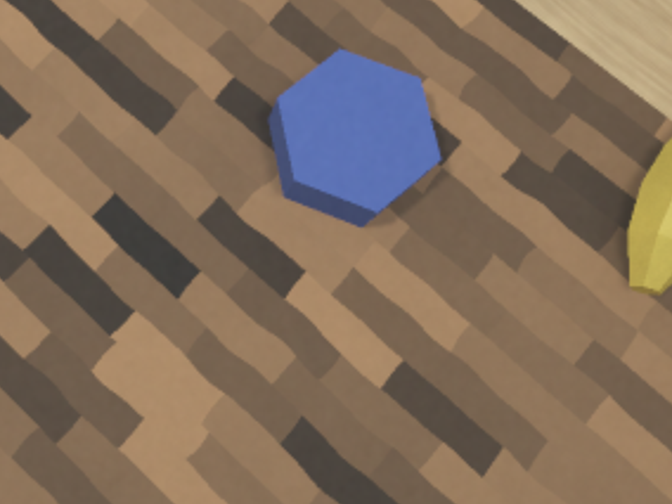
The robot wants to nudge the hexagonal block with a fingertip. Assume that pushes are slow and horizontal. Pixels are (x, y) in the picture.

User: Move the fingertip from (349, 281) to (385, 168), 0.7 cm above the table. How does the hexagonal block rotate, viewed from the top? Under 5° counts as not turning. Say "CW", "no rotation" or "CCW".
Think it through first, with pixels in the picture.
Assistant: In the picture, it goes mostly up.
The center of mass is at (351, 138). Projected to the push's height, it's at (347, 144).
The push's line passes right of the center of mass.
Pushing up, right of the center of mass, turns it counterclockwise.
Answer: CCW
